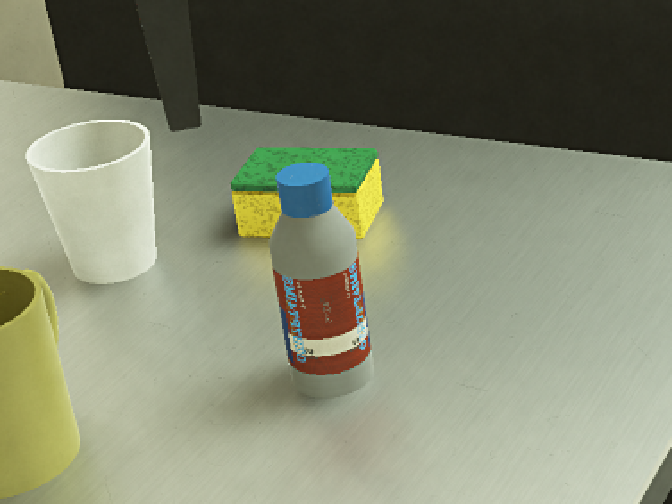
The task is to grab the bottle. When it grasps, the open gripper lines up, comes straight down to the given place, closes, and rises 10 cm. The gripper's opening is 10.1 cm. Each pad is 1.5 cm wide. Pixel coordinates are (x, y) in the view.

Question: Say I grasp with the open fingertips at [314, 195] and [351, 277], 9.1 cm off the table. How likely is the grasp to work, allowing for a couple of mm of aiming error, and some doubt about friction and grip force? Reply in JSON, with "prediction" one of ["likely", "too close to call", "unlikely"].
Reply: {"prediction": "too close to call"}
